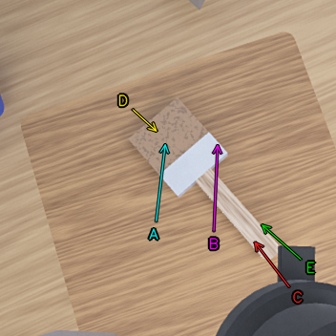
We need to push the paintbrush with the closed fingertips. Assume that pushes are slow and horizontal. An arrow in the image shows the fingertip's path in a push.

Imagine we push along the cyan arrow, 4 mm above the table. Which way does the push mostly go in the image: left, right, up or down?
up

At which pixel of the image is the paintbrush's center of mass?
(198, 170)

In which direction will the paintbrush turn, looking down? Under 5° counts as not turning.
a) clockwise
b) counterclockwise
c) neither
a
